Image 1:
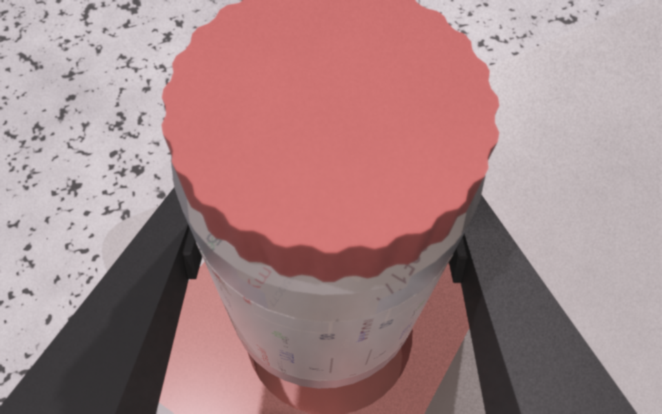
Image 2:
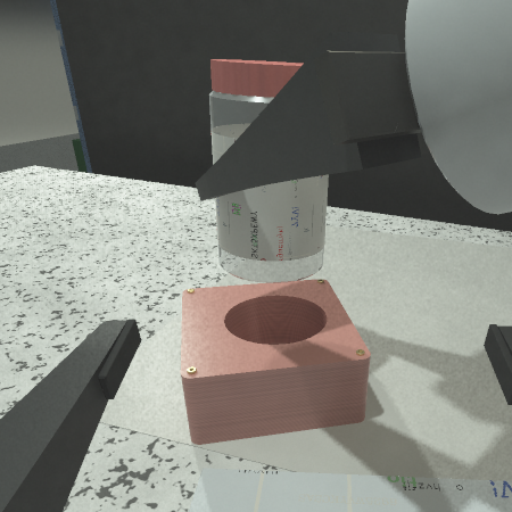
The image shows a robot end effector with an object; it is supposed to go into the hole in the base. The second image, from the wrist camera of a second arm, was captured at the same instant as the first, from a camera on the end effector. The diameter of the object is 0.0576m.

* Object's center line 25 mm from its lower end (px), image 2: [271, 219]
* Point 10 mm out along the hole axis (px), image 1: [329, 319]

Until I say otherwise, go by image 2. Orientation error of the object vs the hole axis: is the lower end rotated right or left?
Left

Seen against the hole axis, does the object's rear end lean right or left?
Right
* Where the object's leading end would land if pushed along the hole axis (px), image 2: [273, 318]
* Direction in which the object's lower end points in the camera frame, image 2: [-0.05, 0.86, 0.51]
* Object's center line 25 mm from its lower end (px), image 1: [324, 264]
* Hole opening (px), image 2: [276, 317]
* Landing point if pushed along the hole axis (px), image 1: [323, 327]
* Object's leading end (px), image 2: [271, 263]
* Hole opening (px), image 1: [329, 327]

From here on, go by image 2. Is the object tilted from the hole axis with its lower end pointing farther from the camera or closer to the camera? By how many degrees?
0 degrees
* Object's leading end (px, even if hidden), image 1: [322, 294]

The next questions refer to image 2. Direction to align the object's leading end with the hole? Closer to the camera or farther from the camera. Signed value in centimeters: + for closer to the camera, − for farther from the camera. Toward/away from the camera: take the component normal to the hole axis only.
-0.1

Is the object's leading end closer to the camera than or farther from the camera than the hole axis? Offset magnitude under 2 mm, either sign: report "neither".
neither
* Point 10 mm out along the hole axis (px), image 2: [275, 302]
